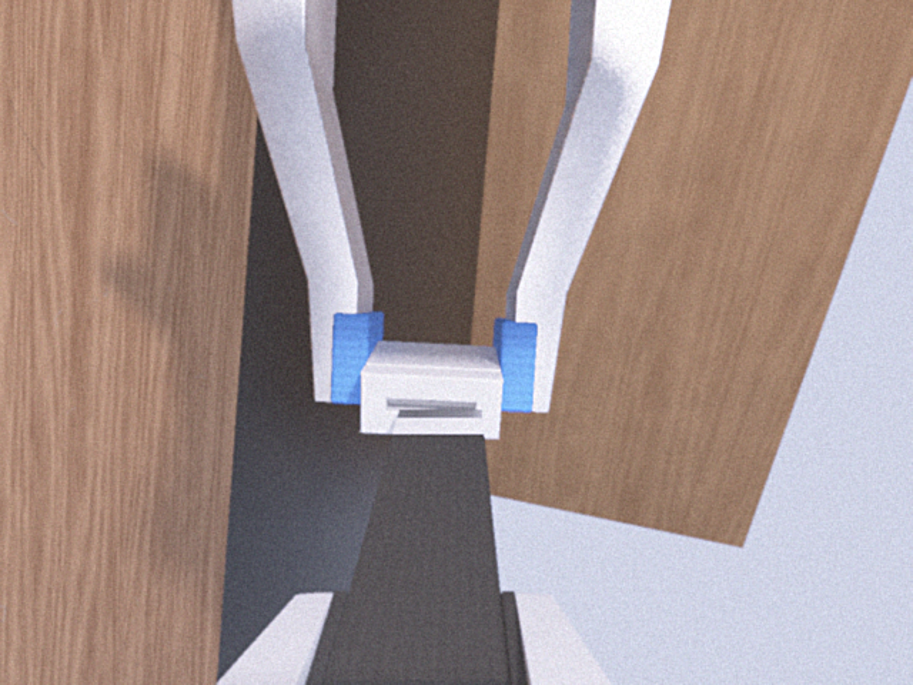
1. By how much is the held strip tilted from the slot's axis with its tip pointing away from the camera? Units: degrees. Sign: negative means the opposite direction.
0
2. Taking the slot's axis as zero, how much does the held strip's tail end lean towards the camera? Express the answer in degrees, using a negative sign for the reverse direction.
0
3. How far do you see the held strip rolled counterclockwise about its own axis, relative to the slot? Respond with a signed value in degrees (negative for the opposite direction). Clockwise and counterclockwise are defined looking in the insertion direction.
3
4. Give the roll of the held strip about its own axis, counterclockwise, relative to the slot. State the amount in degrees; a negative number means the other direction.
3
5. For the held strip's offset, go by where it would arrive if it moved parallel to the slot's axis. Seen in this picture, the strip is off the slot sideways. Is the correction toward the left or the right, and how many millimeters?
Toward the left, 1.9 mm
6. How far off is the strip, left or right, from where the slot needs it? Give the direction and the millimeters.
1.9 mm right
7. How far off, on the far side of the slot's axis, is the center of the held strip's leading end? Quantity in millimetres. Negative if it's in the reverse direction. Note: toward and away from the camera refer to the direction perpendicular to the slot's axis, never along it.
0.6
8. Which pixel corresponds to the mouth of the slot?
(430, 407)
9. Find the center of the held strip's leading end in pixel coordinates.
(440, 412)
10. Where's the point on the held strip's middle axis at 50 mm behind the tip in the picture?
(422, 617)
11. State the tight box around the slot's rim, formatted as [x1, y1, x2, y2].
[385, 399, 475, 415]
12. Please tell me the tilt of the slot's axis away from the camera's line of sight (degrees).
22°
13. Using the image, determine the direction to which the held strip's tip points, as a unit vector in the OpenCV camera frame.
[0.00, -0.26, 0.96]
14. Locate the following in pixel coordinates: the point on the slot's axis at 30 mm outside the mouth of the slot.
(418, 494)
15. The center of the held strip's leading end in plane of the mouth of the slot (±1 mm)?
yes
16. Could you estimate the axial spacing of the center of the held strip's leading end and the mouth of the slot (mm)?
0.5 mm
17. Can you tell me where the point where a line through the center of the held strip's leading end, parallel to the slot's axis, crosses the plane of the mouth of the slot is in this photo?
(440, 411)
